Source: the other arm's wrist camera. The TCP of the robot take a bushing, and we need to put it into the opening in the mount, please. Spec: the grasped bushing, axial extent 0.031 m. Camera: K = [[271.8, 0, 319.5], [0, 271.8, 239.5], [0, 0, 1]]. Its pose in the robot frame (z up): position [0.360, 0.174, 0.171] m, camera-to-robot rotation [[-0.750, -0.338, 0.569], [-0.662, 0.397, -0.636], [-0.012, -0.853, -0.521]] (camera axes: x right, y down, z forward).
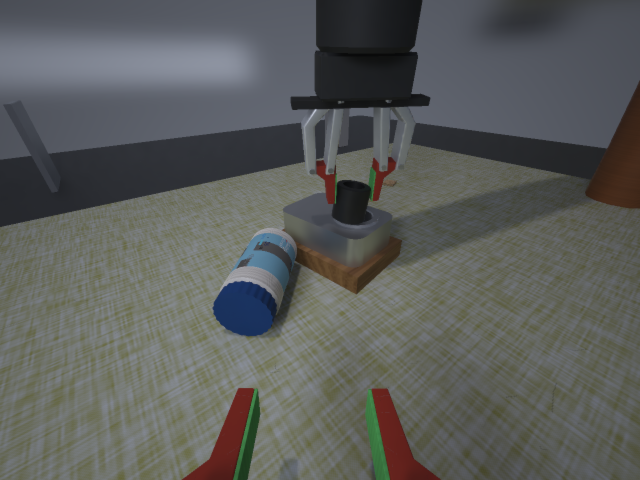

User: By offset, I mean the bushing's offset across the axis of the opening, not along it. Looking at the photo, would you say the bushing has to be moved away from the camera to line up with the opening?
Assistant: Yes

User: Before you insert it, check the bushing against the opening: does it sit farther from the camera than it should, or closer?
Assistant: Closer

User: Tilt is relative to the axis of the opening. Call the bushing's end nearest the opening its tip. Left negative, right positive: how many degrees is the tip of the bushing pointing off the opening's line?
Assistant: -8°

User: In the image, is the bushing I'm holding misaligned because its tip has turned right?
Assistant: No

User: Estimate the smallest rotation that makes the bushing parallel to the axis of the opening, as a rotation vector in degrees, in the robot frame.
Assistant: [-7, 4, 0]

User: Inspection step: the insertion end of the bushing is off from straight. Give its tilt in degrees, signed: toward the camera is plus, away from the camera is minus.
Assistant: 4°

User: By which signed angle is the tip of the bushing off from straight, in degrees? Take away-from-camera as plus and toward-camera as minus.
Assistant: -4°

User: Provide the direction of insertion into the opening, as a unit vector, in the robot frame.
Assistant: [0.00, 0.00, -1.00]

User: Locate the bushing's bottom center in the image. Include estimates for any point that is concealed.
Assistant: (347, 216)

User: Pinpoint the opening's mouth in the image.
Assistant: (355, 214)

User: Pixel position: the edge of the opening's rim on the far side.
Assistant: (356, 207)

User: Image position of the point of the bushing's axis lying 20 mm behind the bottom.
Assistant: (351, 196)

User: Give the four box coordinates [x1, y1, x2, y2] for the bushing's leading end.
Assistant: [331, 210, 364, 224]

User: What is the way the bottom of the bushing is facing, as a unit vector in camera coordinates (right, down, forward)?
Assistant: [-0.13, 0.87, 0.48]

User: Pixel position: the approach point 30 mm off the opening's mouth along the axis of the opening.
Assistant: (357, 185)

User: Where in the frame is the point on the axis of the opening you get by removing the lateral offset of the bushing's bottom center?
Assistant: (356, 212)

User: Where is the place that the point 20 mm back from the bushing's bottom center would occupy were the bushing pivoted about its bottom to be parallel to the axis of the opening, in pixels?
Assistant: (348, 197)
